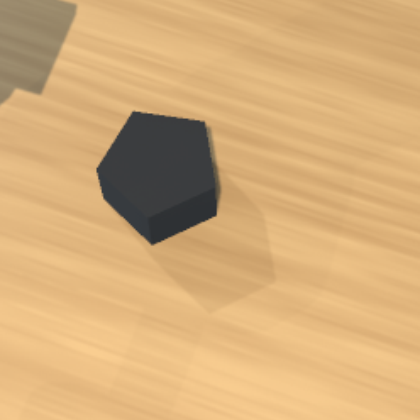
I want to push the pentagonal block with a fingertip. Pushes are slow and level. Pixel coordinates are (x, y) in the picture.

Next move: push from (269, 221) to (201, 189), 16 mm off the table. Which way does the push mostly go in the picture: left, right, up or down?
left

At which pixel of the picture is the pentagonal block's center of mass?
(161, 176)

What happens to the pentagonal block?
It slides along with almost no turn.
